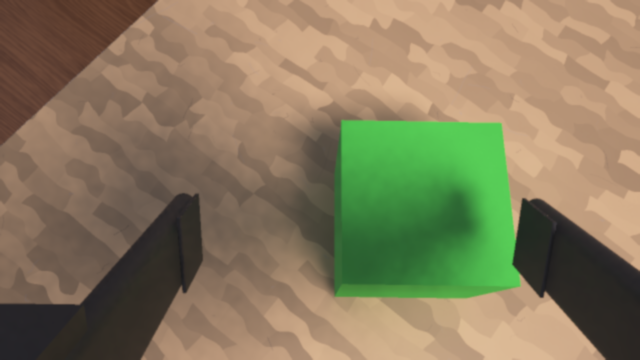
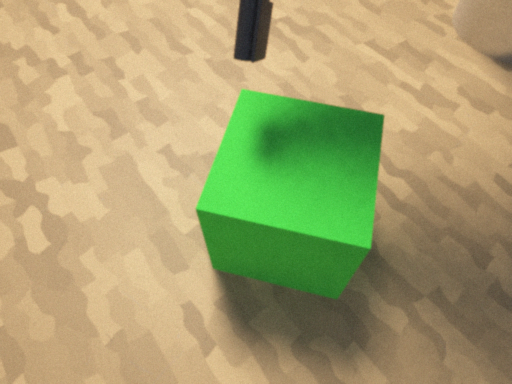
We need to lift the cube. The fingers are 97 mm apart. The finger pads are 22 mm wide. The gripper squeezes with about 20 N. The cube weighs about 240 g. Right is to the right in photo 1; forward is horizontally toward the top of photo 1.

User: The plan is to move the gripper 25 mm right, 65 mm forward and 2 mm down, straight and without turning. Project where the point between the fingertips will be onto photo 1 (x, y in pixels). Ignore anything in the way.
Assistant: (426, 49)

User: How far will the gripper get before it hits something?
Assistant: All the way

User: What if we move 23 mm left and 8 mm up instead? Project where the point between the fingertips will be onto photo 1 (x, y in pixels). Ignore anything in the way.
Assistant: (284, 223)
